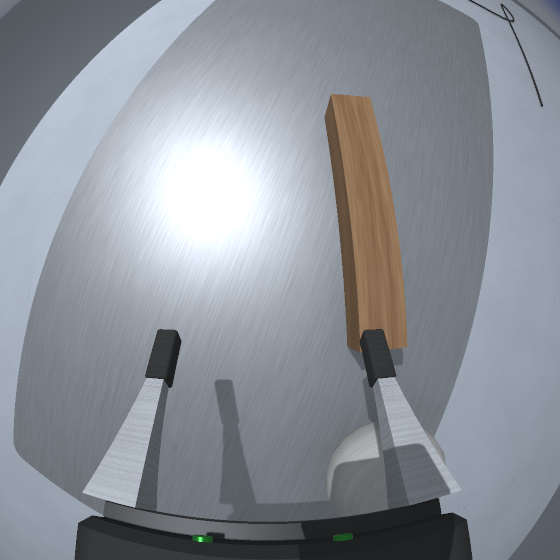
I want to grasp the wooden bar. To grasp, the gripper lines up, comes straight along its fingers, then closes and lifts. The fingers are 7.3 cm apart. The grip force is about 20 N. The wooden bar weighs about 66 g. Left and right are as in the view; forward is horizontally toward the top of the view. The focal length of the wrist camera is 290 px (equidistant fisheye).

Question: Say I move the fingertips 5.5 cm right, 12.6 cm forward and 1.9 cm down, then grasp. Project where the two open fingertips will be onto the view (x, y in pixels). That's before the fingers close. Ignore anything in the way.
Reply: (304, 105) and (418, 119)

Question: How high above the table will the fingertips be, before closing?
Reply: 3.5 cm

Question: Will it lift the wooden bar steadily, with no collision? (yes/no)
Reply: no

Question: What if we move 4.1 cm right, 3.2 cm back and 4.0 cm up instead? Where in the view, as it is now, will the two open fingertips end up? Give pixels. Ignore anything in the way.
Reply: (288, 463) and (499, 425)

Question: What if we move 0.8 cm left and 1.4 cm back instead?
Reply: (162, 368) and (341, 370)

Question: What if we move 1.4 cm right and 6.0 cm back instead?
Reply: (219, 471) and (384, 463)

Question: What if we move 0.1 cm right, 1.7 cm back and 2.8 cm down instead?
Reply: (200, 365) and (346, 364)

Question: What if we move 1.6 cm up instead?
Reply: (166, 338) and (374, 338)

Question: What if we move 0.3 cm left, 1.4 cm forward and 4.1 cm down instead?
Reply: (197, 305) and (332, 305)
